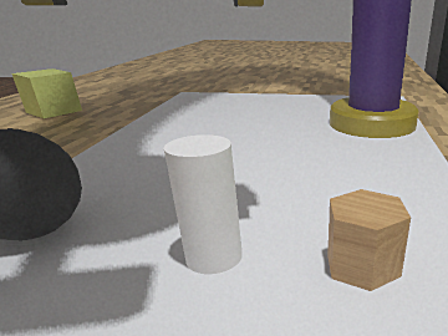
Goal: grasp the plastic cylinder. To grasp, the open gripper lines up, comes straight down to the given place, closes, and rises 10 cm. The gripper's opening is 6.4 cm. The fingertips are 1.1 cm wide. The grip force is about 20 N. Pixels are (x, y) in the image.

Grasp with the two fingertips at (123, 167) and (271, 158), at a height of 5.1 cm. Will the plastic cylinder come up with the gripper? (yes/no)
yes
